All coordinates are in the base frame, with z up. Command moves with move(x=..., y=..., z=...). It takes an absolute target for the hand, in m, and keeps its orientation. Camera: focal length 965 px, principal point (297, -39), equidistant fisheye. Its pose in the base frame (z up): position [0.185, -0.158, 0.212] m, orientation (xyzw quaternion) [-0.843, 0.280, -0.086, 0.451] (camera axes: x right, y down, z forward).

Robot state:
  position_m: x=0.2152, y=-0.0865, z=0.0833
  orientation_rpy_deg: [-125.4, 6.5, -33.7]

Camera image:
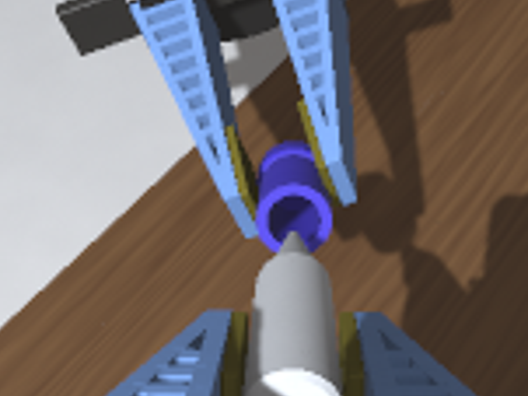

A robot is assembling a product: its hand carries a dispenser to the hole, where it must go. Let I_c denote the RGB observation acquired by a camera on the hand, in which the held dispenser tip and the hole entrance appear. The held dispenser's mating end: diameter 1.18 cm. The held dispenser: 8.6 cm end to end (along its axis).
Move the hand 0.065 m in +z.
move(x=0.2152, y=-0.0865, z=0.1483)
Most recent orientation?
[-125.4, 6.5, -33.7]
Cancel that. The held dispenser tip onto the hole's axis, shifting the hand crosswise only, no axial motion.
move(x=0.2152, y=-0.0865, z=0.0833)
